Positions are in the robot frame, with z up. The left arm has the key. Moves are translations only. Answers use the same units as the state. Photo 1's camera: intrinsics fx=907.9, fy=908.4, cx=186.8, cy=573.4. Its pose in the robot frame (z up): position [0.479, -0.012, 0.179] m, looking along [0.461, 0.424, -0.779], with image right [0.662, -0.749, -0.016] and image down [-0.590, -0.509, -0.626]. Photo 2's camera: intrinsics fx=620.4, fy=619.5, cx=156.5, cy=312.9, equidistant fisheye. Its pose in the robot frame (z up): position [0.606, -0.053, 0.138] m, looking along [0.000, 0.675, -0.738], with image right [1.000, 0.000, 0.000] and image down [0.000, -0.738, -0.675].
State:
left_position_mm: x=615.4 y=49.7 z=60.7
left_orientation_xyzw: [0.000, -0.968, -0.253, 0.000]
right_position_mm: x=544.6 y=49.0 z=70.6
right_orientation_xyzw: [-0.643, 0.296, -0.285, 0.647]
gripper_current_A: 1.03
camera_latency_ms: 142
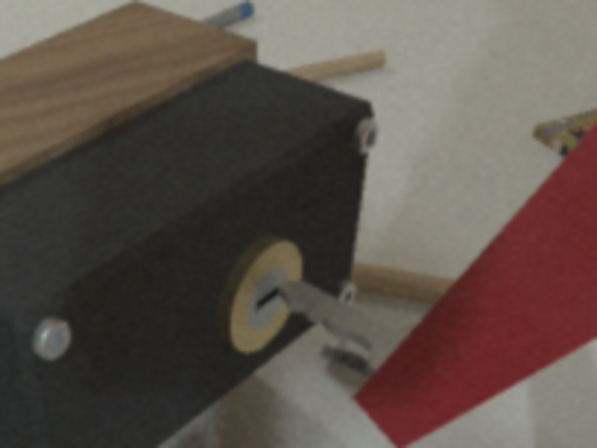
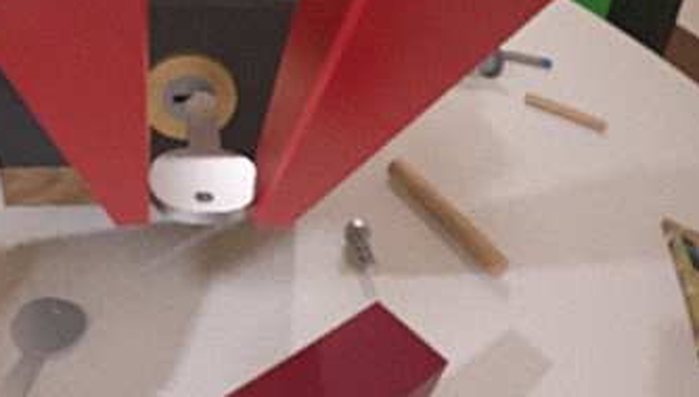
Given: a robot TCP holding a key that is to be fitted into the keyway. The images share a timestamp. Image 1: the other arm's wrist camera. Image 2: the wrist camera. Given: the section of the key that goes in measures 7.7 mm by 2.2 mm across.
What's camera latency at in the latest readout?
142 ms
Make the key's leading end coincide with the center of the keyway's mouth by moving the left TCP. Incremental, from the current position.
x=-2.8 y=1.5 z=-1.8
